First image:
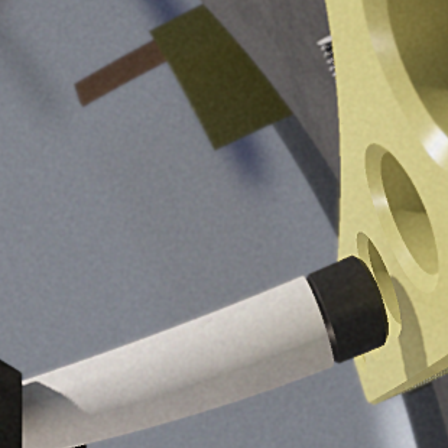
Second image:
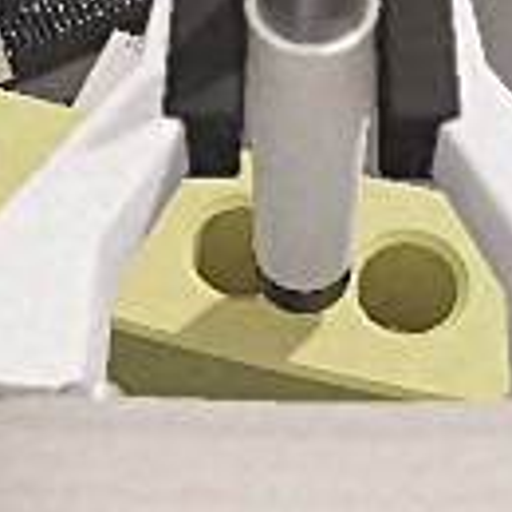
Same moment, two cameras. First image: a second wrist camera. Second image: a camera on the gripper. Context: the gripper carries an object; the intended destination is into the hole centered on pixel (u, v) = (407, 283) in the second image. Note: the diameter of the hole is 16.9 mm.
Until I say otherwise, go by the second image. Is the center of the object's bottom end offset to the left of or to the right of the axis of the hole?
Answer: left
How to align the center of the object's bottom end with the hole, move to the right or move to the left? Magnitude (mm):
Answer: 16.8 mm right
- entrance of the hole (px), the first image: (400, 218)
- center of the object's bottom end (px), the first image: (373, 298)
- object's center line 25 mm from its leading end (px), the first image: (234, 353)
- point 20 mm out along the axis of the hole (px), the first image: (270, 275)
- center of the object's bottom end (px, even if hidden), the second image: (303, 274)
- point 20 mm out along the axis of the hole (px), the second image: (419, 227)
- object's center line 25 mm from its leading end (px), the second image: (306, 199)
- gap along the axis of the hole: 4.7 mm
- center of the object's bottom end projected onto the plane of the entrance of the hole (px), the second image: (303, 286)
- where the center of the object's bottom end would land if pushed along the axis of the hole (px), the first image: (397, 287)
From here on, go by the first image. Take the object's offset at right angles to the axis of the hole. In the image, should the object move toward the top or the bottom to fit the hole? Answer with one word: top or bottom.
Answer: top
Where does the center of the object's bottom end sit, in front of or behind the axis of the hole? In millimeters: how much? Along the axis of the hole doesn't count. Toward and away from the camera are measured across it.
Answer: 14.6 mm behind
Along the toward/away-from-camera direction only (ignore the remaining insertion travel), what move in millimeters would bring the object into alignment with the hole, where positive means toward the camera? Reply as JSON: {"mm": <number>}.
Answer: {"mm": 14.6}
